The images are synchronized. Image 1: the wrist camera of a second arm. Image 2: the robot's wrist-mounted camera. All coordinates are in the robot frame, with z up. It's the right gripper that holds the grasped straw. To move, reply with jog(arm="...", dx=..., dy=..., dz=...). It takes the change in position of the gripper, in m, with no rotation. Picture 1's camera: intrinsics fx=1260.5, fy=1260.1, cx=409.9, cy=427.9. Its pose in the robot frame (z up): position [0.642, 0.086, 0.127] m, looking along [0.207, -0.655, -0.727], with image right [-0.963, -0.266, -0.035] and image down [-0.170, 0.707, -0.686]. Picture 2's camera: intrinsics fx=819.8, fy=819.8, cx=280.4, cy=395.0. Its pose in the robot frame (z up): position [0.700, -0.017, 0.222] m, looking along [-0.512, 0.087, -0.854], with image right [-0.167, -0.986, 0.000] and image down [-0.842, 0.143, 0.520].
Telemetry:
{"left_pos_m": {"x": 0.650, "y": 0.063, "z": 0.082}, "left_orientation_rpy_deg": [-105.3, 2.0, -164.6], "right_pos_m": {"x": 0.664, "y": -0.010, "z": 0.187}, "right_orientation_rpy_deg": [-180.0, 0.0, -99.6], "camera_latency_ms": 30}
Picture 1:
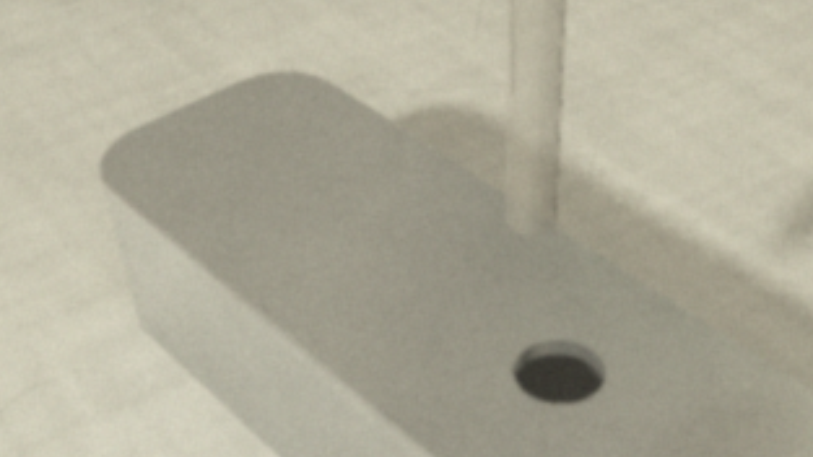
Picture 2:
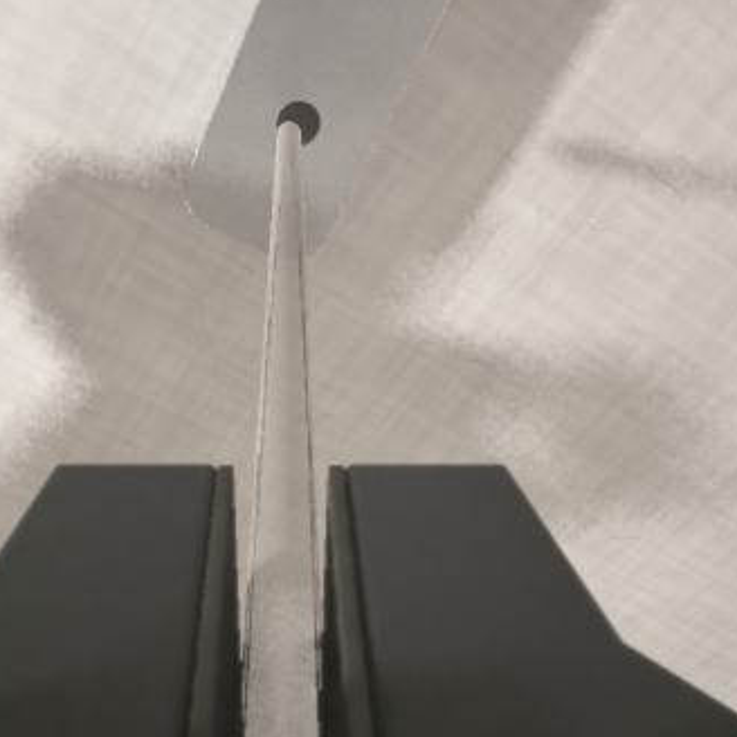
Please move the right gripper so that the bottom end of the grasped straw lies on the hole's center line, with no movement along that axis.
jog(arm="right", dx=-0.003, dy=-0.002, dz=0.000)

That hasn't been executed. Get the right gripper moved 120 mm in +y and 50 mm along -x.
jog(arm="right", dx=-0.050, dy=0.120, dz=0.000)

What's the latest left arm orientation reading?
[-105.3, 2.0, -164.6]
